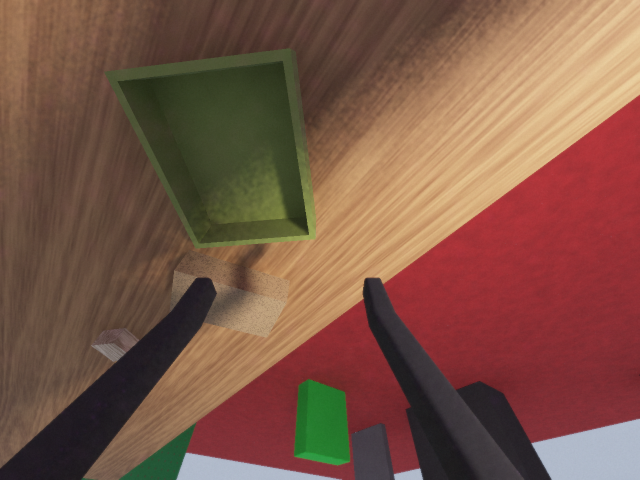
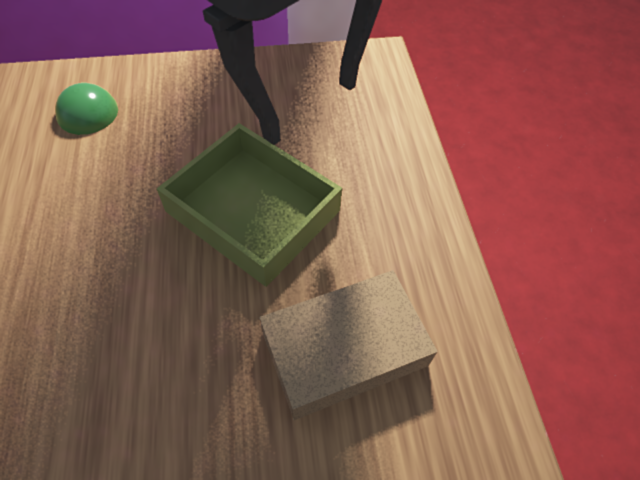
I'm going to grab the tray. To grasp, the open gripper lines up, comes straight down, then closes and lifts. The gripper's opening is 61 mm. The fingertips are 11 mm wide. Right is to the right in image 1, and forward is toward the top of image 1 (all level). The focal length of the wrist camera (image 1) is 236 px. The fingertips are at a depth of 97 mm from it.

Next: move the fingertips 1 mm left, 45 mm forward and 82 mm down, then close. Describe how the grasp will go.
It's held firmly, and lifts cleanly.

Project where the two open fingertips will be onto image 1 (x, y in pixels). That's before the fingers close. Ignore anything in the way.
[244, 126] and [349, 126]

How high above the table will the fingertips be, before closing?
11 mm
